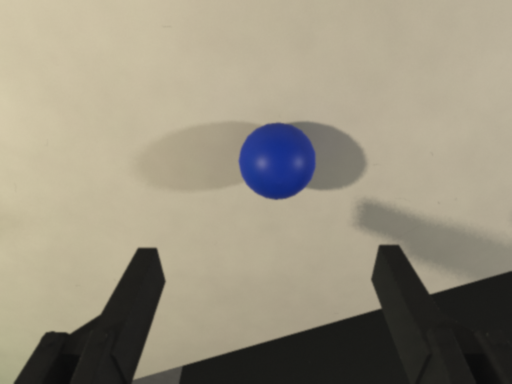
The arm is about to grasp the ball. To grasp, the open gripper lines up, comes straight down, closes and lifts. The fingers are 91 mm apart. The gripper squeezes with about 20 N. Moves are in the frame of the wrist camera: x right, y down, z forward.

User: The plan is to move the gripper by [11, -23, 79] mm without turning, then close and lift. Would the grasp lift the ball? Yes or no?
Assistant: No

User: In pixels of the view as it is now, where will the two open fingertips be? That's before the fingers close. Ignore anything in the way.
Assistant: [211, 204] and [347, 202]

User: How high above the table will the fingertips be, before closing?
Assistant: 29 mm
